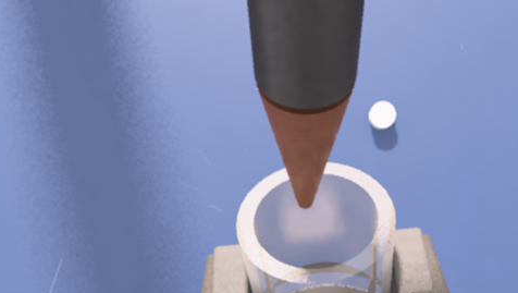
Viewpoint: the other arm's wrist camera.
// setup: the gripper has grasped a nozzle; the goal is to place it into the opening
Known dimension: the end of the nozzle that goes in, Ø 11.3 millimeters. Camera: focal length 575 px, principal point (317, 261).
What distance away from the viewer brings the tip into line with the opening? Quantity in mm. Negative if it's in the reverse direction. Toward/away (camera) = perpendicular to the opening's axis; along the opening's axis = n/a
-1.2
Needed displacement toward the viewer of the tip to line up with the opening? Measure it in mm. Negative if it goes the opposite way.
1.2
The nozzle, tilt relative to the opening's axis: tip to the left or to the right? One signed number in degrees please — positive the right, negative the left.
-4
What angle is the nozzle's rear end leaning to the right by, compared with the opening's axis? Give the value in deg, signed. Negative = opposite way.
4
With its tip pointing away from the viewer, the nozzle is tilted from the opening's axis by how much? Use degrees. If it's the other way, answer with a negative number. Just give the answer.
7
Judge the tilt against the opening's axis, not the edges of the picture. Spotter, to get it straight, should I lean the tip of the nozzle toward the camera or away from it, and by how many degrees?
Toward the camera, 7°
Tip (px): (305, 202)
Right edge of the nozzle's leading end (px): (312, 202)
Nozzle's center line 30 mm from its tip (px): (305, 34)
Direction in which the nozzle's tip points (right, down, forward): [-0.02, 0.50, 0.87]
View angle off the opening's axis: 41 degrees
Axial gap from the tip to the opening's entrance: 2.4 mm
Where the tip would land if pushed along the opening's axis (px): (306, 213)
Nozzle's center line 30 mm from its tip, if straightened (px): (284, 15)
